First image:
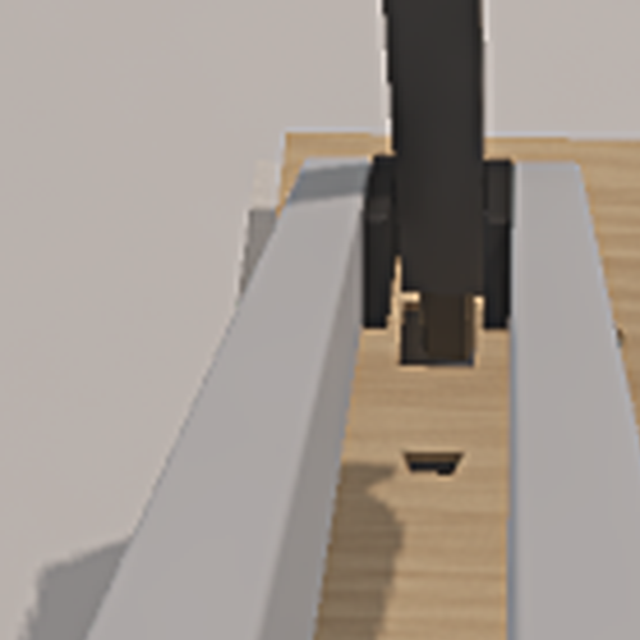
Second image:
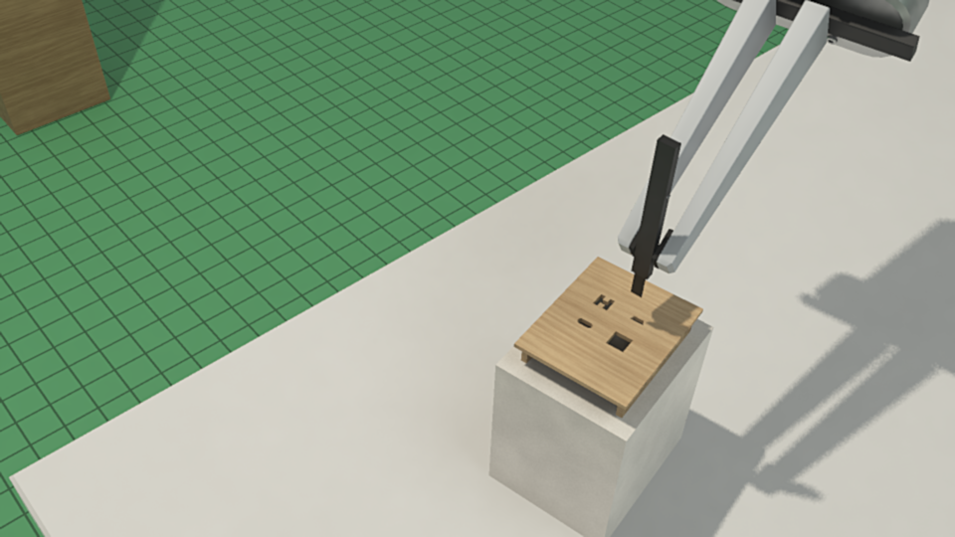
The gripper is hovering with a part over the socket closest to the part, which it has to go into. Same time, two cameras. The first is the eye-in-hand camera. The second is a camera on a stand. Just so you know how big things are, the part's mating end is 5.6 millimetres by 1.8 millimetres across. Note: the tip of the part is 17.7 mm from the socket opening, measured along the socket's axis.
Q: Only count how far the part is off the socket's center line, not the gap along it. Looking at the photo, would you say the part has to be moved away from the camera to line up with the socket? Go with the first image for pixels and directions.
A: No
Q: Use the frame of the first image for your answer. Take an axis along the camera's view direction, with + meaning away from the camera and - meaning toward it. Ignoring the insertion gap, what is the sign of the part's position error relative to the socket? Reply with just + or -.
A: +
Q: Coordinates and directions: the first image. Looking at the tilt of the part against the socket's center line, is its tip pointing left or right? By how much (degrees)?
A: right, 1 degree
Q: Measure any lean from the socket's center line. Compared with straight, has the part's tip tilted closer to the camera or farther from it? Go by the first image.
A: Closer to the camera.
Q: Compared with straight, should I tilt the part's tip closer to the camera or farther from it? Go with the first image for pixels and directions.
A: Farther from the camera.
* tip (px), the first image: x=447, y=352
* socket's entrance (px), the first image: x=431, y=462
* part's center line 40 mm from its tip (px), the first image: x=437, y=93
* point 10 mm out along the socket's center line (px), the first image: x=430, y=414
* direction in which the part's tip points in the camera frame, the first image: [0.00, 0.72, 0.70]
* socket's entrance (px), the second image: x=637, y=319
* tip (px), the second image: x=637, y=293
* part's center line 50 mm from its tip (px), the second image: x=655, y=207
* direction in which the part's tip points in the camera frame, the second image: [-0.02, 0.69, 0.73]
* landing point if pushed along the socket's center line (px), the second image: x=631, y=321
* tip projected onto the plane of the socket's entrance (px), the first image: x=448, y=439
